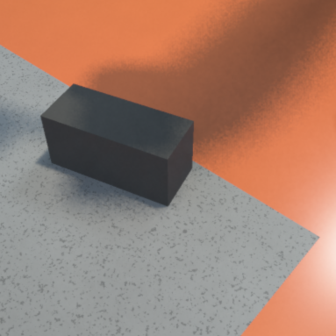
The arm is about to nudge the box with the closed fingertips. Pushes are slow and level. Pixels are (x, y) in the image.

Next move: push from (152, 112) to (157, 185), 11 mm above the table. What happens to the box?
It slides, and turns clockwise by about 35° (seen from above).
